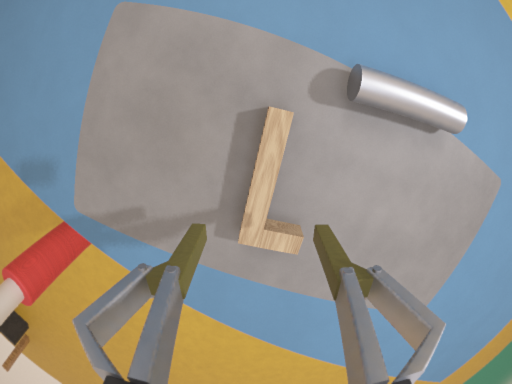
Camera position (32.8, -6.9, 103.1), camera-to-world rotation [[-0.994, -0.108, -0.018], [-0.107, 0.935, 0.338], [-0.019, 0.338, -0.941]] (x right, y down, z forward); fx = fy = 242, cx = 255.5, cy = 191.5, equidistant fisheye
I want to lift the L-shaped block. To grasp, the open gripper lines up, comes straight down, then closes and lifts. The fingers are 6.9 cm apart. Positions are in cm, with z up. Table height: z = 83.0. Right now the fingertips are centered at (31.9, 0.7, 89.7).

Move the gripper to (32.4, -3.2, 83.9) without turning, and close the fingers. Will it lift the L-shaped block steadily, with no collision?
Yes.

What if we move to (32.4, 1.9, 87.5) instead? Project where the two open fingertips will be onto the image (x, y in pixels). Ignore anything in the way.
(206, 230) and (299, 231)

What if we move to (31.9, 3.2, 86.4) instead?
(215, 239) and (300, 240)

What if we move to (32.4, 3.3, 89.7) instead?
(199, 263) and (299, 264)

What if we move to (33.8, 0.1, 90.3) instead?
(176, 225) and (288, 227)
